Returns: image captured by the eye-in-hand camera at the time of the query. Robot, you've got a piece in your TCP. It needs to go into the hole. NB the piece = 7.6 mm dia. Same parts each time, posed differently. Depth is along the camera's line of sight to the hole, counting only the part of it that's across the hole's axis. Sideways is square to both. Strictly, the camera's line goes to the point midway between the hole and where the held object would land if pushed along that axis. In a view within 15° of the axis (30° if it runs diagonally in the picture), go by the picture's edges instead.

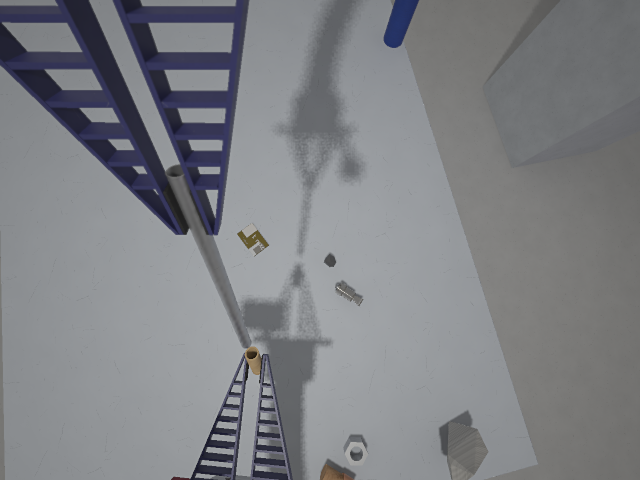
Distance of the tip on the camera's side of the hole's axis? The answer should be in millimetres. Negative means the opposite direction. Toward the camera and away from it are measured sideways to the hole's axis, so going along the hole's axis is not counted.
1.2
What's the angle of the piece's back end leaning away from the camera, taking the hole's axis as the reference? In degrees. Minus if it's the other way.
-1
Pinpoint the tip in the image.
(246, 343)

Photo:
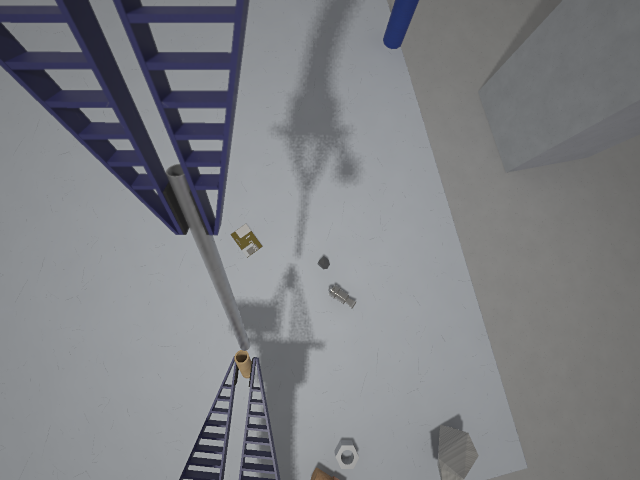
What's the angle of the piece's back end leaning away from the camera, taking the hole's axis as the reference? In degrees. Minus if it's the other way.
0
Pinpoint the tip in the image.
(245, 345)

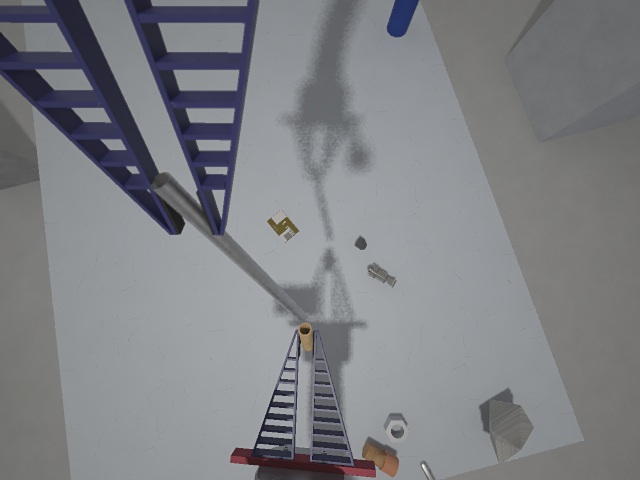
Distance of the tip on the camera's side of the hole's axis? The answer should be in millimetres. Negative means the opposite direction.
-0.1
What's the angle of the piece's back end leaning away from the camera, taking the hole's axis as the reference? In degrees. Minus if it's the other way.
-4
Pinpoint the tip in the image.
(302, 317)

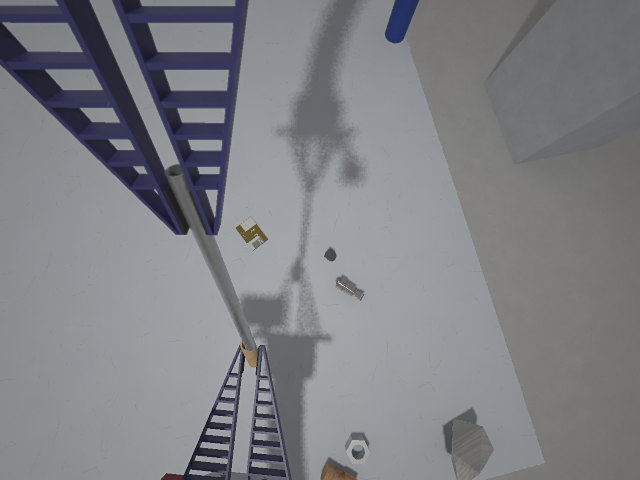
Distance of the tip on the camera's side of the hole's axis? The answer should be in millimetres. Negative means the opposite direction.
6.3
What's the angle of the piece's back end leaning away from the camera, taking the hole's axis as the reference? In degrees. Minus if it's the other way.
0
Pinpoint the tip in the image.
(250, 345)

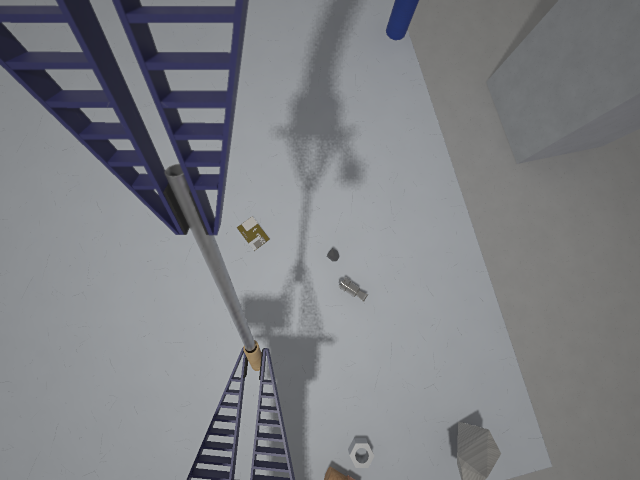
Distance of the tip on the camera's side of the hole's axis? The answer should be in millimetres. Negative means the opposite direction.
0.0
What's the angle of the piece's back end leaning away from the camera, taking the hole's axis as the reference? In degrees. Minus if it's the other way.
0
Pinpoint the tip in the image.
(250, 345)

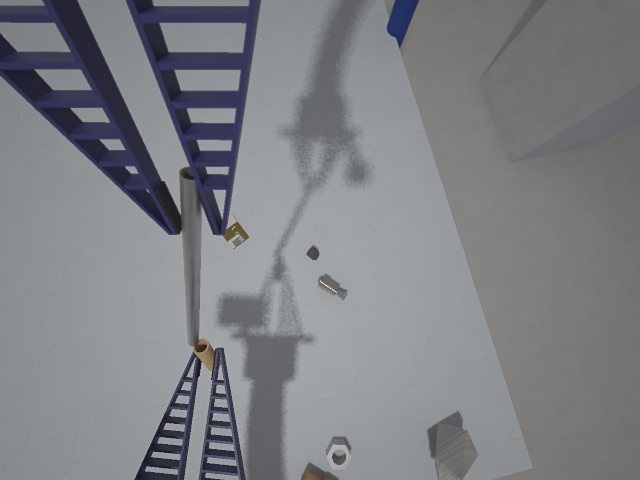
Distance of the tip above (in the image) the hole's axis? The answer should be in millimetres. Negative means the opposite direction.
3.3
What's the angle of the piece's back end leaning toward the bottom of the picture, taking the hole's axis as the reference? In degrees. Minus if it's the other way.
1
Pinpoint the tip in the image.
(193, 341)

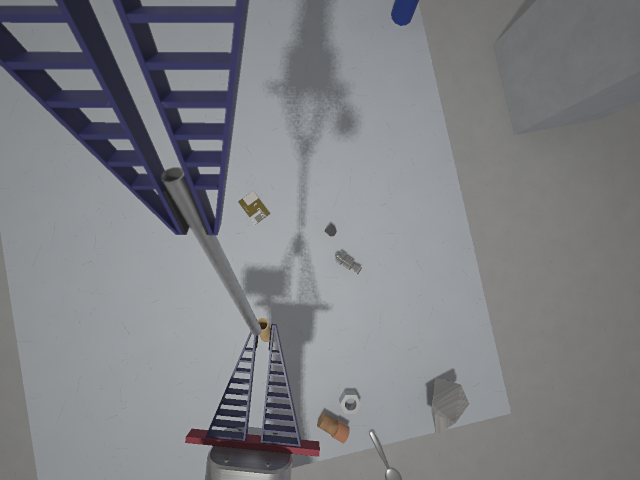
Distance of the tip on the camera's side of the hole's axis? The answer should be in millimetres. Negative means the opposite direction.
10.6
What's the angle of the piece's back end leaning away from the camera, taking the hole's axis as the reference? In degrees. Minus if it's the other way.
4
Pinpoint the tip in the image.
(256, 330)

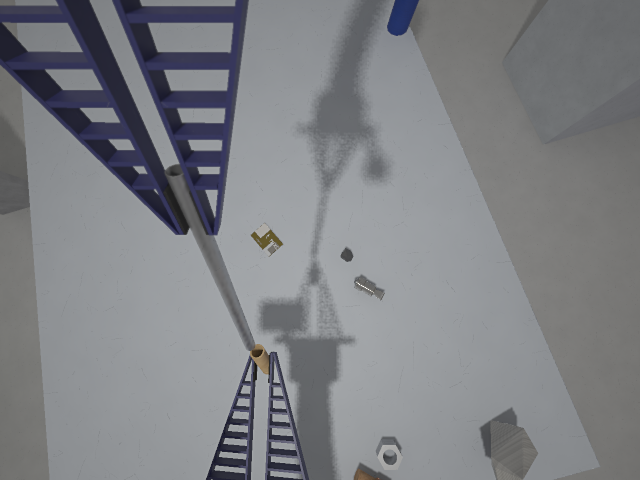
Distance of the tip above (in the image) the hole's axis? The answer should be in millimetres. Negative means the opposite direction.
0.2
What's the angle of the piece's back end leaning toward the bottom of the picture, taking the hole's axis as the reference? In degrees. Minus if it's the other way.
0
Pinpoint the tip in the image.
(250, 345)
